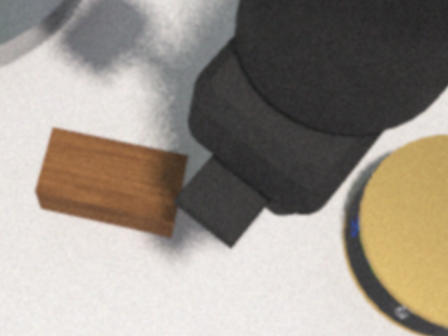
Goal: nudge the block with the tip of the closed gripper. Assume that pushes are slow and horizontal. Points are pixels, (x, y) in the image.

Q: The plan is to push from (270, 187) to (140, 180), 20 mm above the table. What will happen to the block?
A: It slides along with almost no turn.
